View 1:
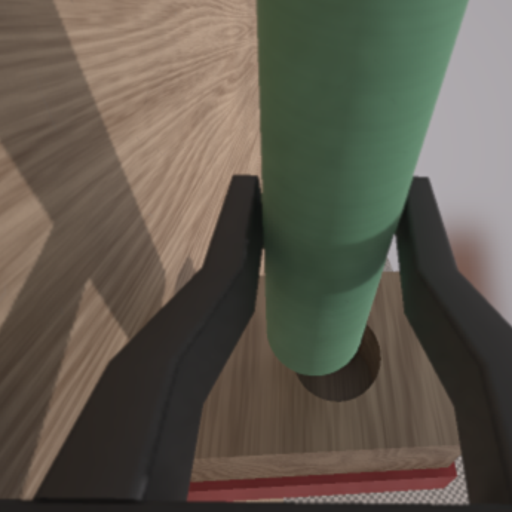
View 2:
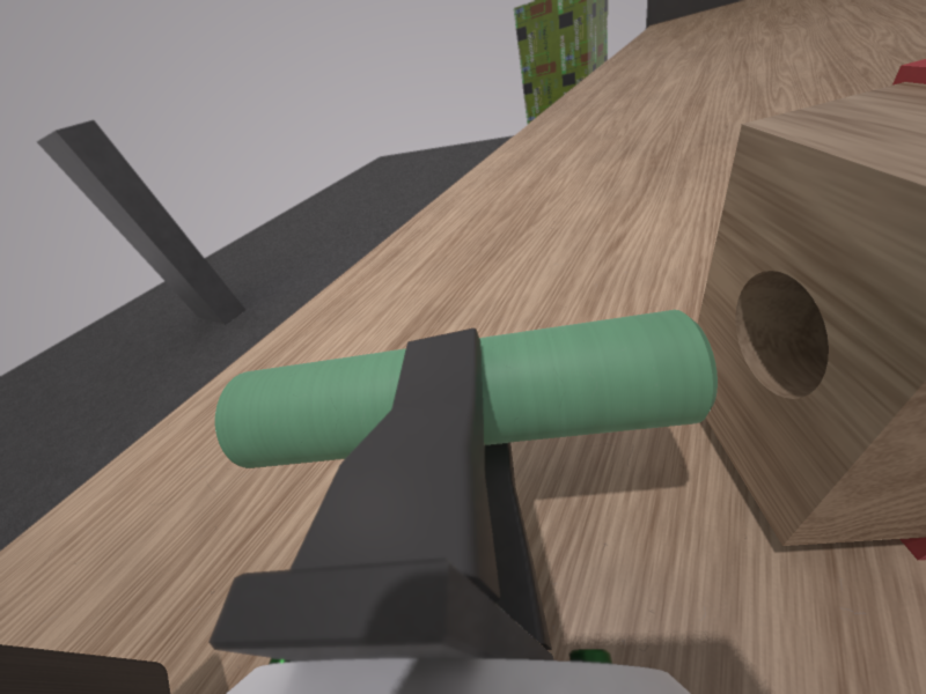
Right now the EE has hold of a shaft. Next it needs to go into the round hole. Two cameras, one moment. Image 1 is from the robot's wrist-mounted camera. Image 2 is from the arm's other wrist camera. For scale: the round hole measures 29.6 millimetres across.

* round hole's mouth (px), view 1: (336, 353)
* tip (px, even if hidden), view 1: (314, 328)
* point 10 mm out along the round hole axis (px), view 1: (338, 341)
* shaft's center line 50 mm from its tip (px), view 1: (326, 235)
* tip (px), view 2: (689, 364)
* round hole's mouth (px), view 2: (774, 334)
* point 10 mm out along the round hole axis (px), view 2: (726, 342)
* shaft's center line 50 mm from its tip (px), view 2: (495, 388)
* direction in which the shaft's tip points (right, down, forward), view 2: [0.98, -0.14, -0.15]
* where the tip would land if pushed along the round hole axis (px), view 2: (760, 354)
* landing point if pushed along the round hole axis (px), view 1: (313, 349)

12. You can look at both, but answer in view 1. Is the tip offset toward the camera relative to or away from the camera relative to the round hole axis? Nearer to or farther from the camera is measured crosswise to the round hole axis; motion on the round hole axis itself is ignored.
away

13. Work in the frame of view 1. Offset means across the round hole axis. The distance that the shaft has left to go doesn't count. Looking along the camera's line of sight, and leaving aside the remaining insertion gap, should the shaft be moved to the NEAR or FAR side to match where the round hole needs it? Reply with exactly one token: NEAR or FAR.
NEAR

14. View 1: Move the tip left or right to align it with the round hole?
right

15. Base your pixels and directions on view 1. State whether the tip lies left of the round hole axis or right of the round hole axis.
left

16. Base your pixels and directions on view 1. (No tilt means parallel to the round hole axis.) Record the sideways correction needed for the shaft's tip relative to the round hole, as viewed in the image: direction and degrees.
Right, 3°
